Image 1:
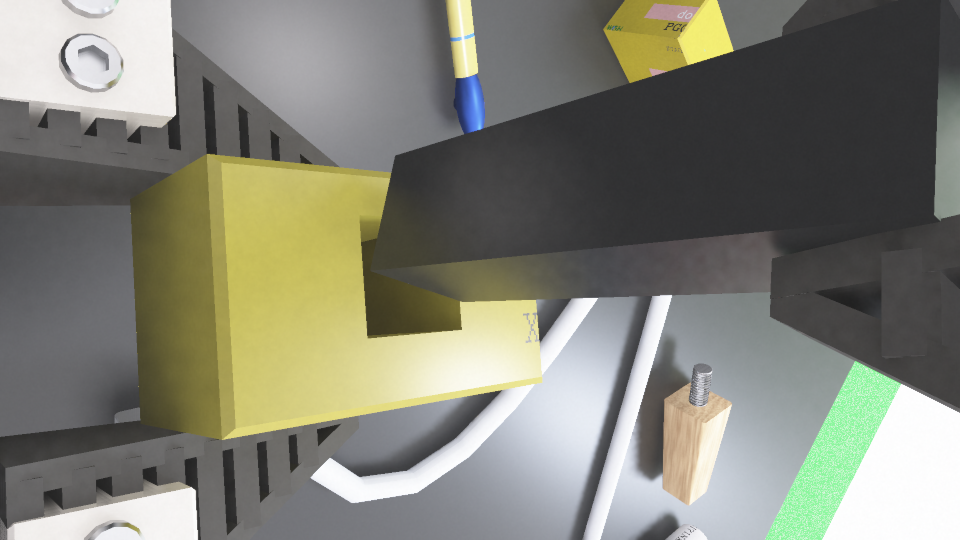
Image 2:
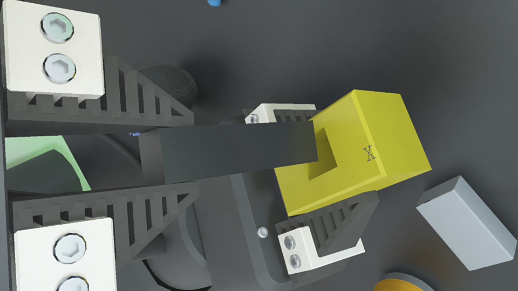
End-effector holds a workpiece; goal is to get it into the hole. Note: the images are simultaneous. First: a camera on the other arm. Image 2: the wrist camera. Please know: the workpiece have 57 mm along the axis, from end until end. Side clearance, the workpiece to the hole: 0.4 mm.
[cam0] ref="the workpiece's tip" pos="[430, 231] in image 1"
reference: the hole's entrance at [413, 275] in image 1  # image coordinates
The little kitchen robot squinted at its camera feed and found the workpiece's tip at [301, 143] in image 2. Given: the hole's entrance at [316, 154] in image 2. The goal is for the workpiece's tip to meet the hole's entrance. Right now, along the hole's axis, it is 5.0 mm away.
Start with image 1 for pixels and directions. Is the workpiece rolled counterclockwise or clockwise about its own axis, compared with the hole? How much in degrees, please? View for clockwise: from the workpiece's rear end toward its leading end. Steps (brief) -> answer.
Across its leading end, its midline runs from [418, 287] to [440, 177]
Matched to the hole, that would run from [432, 289] to [427, 173]
So it's rolled about 17° clockwise
=> Clockwise, 17°

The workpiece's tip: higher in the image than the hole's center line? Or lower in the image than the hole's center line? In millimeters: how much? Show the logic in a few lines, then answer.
Leading end at [430, 231], hole at [413, 275]
Gap along the axis ≈ 5.0 mm
Pushed straight in, it lands at [406, 236]
Its miss has a component of 39.2 px up in the image
Scale that way ≈ 7.71 px/mm
Offset = 39.2 / 7.71 = 5.1 mm
=> Higher, 5.1 mm

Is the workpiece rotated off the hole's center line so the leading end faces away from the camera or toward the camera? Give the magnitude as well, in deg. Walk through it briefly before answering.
If it were straight, the workpiece would be seen about 39° from end-on
It's seen about 38° from end-on
Its rear end leans 39 - 38 = 1° toward the camera, so its leading end points away from the camera
=> Away, 1°

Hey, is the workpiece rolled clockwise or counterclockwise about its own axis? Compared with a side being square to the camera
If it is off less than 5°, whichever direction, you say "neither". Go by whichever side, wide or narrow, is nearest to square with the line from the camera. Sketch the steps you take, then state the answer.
Across its leading end, its midline runs from [418, 287] to [440, 177]
Square to the camera, that would run from [439, 288] to [420, 173]
So it's rolled about 25° clockwise
=> Clockwise

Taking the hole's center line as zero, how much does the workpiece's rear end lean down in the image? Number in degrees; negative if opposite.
3

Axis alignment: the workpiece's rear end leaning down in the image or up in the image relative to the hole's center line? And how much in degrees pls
Down, 3°
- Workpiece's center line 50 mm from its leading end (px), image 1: [859, 163]
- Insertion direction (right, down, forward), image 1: [-0.67, 0.10, 0.73]
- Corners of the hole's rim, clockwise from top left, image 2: [297, 143], [323, 126], [337, 166], [308, 180]
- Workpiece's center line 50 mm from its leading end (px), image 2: [174, 156]
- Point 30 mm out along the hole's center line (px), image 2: [250, 158]
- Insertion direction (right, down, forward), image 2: [0.78, -0.03, 0.62]
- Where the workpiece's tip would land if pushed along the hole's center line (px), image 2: [310, 142]
